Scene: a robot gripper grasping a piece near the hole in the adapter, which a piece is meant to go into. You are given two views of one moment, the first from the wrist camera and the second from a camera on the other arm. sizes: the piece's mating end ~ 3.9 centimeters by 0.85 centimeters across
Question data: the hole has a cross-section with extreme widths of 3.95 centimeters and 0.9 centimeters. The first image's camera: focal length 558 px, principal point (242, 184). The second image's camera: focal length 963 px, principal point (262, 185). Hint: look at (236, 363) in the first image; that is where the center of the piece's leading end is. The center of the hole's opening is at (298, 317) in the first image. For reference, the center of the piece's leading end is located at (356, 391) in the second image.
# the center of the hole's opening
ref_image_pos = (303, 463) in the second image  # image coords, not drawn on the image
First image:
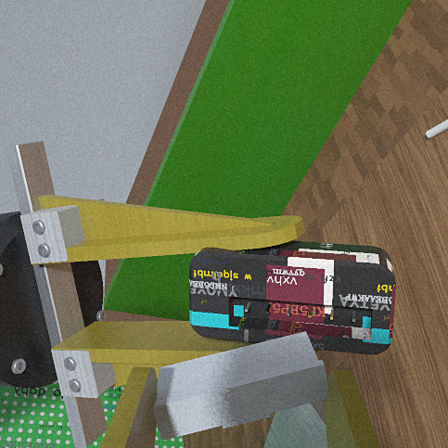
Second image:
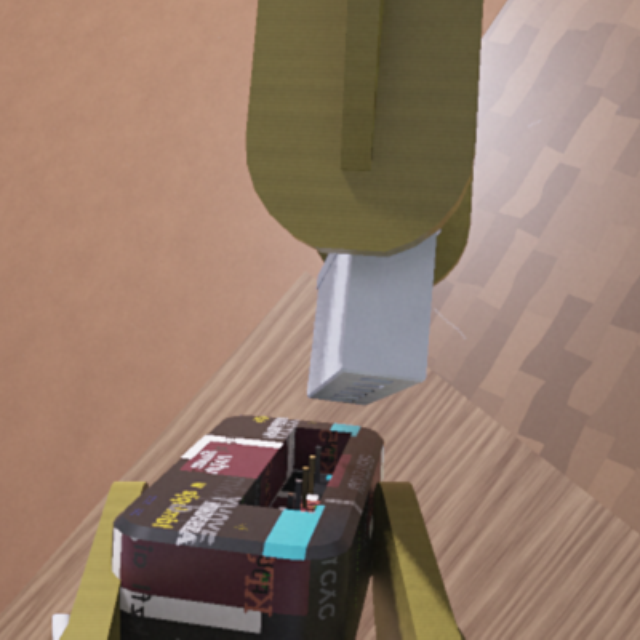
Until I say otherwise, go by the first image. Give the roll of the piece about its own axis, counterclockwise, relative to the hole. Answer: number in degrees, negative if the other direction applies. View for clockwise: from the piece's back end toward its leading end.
12.8

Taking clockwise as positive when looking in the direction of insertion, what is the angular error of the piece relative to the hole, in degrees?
-12.8°

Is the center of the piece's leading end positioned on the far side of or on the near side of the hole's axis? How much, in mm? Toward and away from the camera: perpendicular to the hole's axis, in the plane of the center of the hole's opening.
far side, 11.8 mm

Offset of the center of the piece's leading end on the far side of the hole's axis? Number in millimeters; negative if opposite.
11.8

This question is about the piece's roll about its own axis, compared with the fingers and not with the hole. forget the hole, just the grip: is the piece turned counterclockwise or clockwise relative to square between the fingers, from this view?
counterclockwise

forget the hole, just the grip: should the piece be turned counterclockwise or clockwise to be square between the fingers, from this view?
clockwise
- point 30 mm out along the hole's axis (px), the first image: (285, 374)
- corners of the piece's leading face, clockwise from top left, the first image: (159, 366), (305, 330), (311, 359), (167, 395)
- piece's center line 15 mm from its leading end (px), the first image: (241, 396)
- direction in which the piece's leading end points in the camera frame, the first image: [-0.09, -0.22, 0.97]
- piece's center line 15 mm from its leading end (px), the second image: (367, 268)
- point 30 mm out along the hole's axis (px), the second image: (313, 241)
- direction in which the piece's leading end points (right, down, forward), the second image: [-0.12, 0.95, -0.28]
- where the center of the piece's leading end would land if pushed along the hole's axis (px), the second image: (350, 503)
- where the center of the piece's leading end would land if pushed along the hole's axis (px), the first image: (246, 339)

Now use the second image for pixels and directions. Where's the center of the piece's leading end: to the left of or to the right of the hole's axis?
right

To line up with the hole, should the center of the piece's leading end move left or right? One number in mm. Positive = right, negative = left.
-6.3
